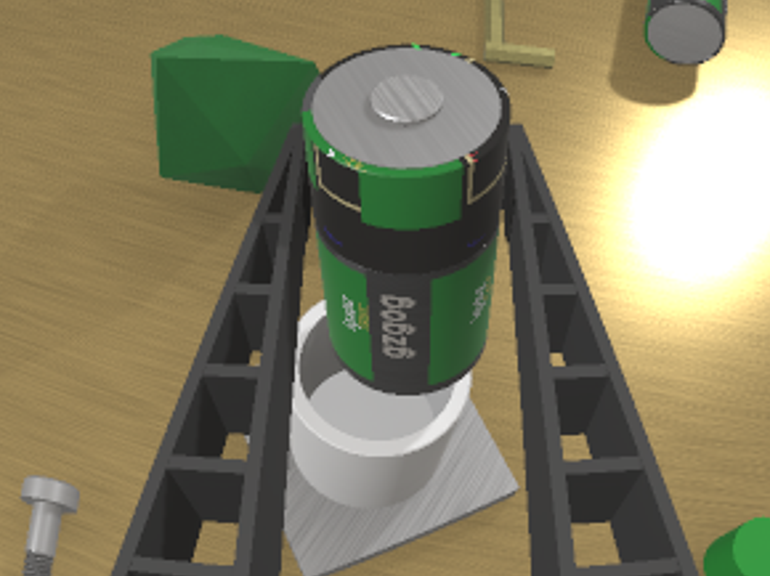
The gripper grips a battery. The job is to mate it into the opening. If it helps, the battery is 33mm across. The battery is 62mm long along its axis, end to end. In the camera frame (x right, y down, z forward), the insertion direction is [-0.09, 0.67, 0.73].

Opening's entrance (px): (377, 366)
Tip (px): (408, 329)
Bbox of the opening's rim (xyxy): [298, 298, 456, 440]
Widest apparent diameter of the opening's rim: 157 px
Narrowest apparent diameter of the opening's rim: 141 px
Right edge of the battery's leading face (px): (486, 337)
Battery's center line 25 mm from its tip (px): (407, 252)
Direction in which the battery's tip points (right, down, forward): [0.00, 0.78, 0.62]
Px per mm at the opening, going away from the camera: 4.2
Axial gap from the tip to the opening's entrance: 7 mm
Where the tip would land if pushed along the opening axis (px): (405, 343)
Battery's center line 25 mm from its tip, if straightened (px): (420, 270)
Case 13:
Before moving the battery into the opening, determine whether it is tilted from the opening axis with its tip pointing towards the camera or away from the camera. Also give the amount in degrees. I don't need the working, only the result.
8° towards
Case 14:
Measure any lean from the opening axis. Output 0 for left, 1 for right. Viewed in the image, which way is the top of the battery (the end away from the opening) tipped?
0
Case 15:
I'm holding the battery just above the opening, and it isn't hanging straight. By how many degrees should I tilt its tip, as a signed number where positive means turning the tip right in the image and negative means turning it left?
-7°
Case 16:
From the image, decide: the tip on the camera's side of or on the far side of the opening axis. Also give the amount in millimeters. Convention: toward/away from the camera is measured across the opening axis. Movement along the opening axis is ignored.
7 mm to the far side
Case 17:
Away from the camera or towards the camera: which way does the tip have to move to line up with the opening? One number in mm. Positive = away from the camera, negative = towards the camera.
-7
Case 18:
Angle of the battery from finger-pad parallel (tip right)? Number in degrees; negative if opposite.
0
